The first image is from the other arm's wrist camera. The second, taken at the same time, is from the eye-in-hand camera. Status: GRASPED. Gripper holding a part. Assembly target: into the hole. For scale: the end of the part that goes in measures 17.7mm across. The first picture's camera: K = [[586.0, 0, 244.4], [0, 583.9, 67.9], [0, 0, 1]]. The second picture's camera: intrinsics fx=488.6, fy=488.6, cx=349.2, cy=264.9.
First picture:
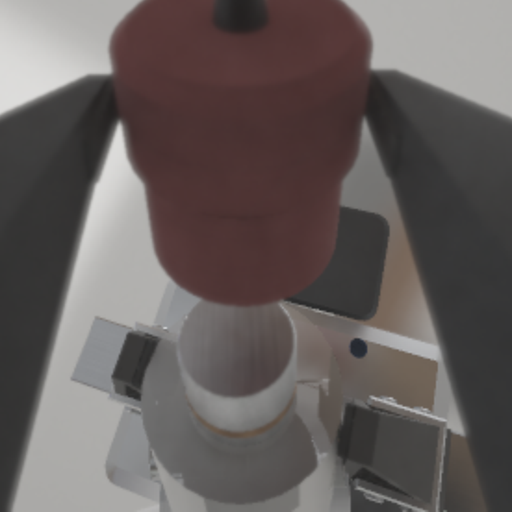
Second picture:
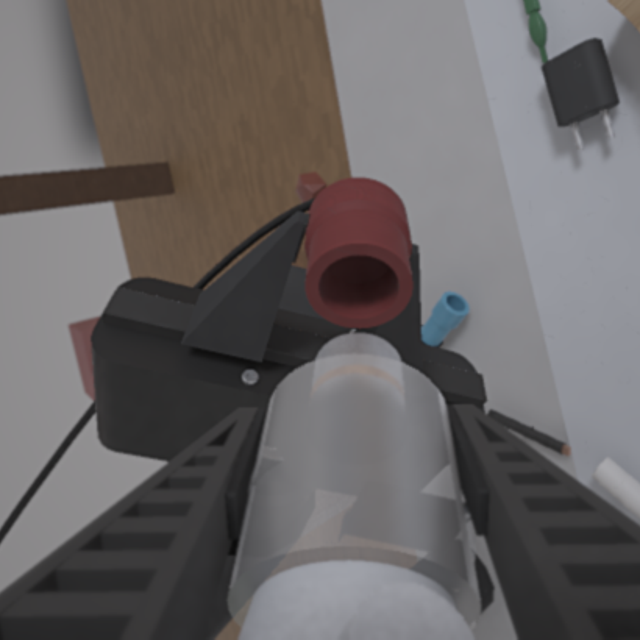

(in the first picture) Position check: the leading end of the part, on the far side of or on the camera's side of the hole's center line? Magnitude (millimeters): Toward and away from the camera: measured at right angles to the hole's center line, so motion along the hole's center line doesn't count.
4.9 mm to the camera's side
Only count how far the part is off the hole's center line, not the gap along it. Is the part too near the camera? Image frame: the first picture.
Yes
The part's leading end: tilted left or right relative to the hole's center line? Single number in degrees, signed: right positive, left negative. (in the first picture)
-2
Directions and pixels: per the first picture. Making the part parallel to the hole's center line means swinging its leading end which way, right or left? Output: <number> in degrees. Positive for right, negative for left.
2
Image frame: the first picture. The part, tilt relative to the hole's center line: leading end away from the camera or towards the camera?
Towards
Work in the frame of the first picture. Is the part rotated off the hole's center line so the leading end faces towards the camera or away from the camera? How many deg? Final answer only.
2° towards
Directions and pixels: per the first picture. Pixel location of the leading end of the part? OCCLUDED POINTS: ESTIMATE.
(236, 338)
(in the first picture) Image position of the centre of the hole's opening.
(244, 224)
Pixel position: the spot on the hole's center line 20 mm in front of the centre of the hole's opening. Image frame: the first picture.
(245, 312)
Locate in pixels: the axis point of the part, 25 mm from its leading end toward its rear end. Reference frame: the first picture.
(244, 415)
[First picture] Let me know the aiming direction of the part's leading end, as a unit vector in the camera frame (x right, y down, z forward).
[-0.05, -0.81, -0.59]
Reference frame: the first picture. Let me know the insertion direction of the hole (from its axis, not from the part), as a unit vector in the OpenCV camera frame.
[-0.01, -0.83, -0.56]
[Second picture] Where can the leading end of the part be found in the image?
(358, 364)
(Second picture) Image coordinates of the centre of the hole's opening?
(358, 288)
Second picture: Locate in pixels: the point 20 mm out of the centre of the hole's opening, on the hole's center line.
(359, 350)
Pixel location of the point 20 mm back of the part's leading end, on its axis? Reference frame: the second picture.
(356, 447)
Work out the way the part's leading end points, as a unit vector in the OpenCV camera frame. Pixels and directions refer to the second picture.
[0.03, -0.54, 0.84]
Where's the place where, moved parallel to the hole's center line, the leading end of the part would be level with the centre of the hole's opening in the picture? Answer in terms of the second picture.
(357, 305)
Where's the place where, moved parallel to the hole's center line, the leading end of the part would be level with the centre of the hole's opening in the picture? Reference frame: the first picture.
(233, 255)
